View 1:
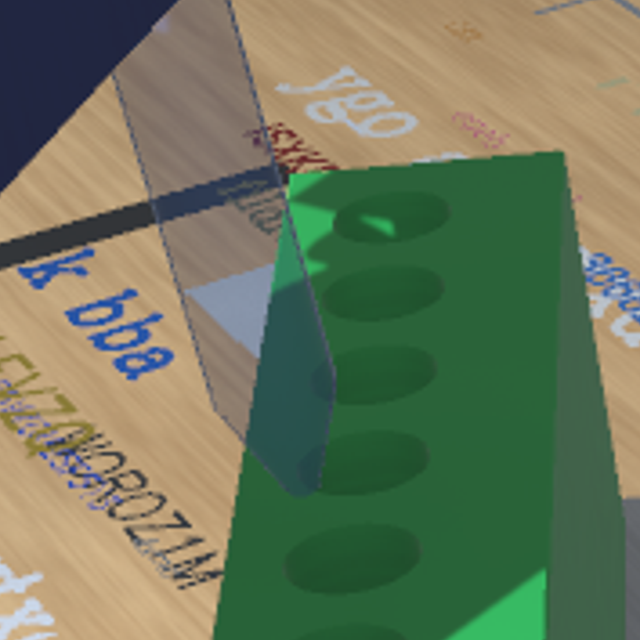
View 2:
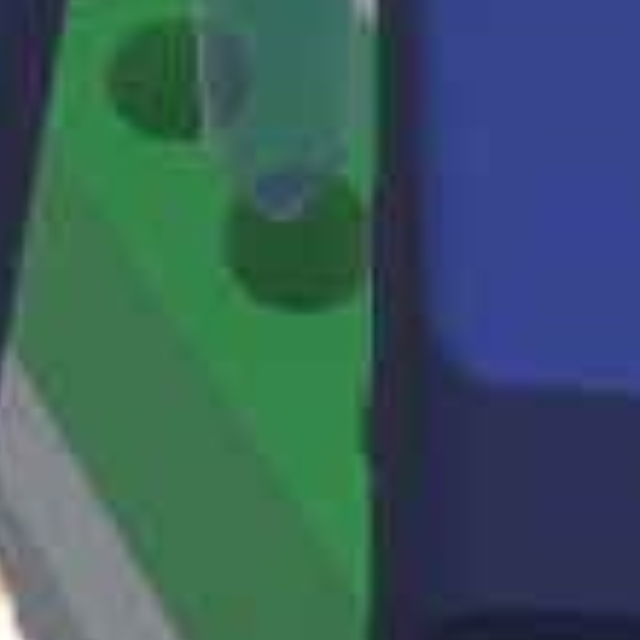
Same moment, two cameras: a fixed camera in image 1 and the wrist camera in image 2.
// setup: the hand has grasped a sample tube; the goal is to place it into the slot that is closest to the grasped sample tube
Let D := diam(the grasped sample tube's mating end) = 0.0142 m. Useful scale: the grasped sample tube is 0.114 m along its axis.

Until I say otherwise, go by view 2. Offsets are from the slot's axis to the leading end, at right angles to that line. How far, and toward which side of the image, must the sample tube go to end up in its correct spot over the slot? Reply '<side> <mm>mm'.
right 2.2mm
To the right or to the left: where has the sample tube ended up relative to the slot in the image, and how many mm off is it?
To the left, 2.2 mm
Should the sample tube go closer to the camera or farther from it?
Farther
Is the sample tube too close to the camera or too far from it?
Too close
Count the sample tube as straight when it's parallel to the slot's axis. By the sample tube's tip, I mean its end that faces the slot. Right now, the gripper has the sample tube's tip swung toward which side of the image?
Right
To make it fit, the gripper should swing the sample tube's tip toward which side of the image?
Left
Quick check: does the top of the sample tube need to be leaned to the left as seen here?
No.
